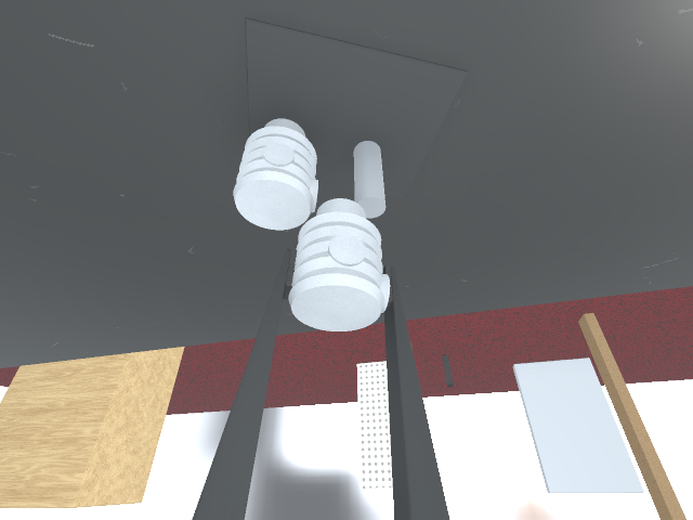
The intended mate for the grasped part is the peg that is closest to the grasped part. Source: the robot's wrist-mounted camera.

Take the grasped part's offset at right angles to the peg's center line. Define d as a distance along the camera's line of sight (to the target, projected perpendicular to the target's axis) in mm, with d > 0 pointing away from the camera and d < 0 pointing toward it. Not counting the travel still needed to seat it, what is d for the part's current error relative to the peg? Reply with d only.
-5
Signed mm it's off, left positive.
15 mm
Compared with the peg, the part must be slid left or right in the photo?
Right
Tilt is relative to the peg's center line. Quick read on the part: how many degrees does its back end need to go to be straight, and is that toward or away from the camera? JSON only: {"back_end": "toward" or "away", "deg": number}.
{"back_end": "away", "deg": 6}
